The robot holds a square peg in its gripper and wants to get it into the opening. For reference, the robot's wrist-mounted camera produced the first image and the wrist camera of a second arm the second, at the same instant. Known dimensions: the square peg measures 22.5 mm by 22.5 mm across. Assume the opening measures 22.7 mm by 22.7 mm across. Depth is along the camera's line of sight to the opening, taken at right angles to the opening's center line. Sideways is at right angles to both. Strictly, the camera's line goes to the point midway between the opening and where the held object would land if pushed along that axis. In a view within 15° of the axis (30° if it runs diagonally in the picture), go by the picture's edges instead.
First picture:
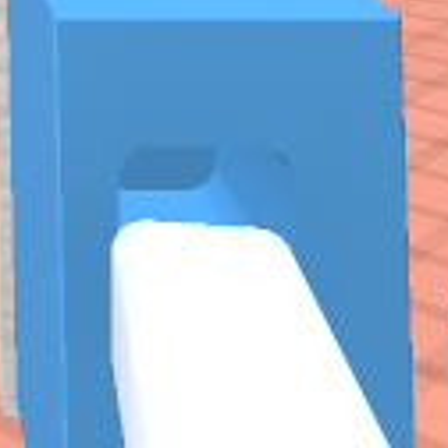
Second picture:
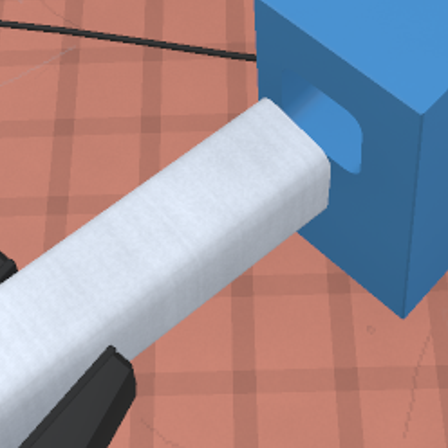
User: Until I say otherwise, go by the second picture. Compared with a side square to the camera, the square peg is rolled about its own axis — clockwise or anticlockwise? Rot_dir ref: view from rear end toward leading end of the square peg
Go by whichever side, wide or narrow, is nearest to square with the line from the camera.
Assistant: Anticlockwise

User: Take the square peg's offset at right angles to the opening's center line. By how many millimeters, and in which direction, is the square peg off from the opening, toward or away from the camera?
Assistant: 8.0 mm away from the camera

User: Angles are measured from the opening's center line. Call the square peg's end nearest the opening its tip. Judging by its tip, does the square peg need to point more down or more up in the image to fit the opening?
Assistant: up

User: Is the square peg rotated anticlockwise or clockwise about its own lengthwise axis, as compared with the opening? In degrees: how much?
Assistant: Clockwise, 1°
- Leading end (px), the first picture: (203,315)
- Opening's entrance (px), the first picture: (207,232)
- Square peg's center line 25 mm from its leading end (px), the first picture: (234,416)
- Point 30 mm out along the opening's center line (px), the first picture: (275,351)
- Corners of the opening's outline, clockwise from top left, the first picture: (117,145), (293,146), (298,321), (121,318)
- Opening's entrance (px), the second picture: (320,121)
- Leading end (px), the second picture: (293,153)
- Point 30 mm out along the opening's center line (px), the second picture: (225,213)
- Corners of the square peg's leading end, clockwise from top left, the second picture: (261,90), (332,158), (326,216), (259,148)
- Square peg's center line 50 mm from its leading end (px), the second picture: (111,289)
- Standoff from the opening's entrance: 6.3 mm
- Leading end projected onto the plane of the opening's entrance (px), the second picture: (312,135)
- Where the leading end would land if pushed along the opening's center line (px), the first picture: (191,291)
